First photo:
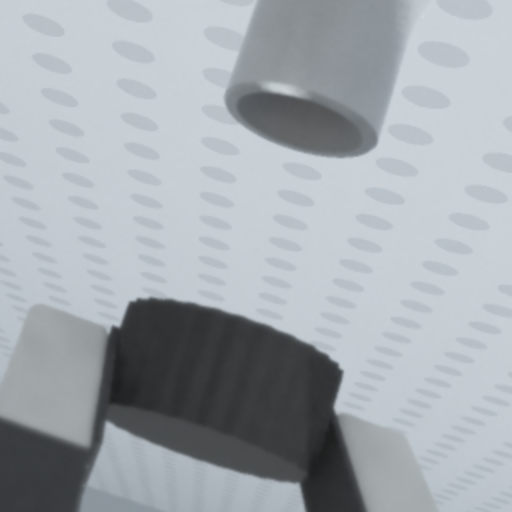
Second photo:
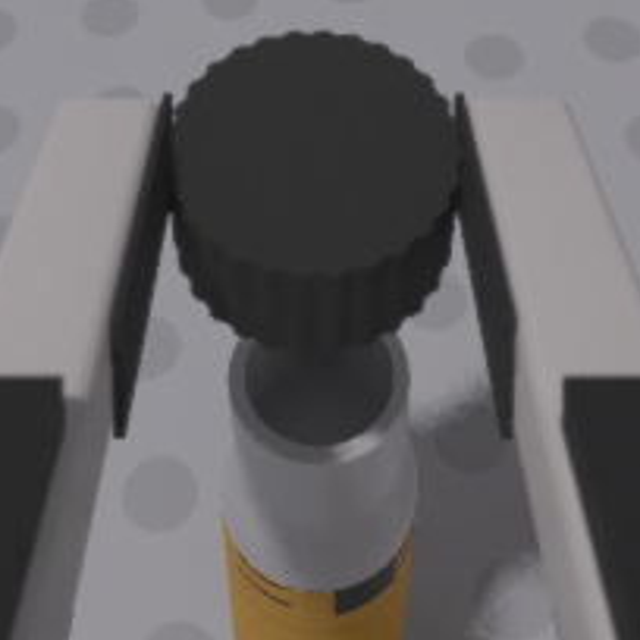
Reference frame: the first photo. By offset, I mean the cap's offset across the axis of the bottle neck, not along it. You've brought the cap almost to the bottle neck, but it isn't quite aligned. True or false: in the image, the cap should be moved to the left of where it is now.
True
